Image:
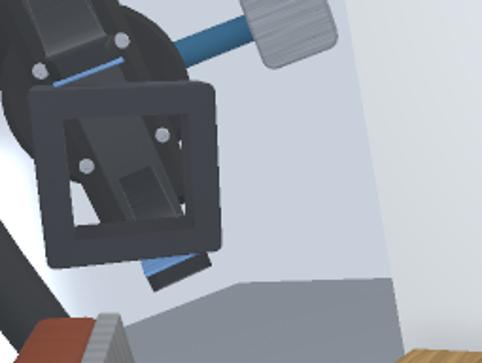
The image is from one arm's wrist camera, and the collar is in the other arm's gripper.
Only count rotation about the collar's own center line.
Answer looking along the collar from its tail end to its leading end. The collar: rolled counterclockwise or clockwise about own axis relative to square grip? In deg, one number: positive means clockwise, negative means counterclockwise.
-19
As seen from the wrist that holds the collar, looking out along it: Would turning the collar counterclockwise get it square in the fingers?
no
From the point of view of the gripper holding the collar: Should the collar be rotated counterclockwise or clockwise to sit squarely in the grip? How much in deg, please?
clockwise, 19 degrees
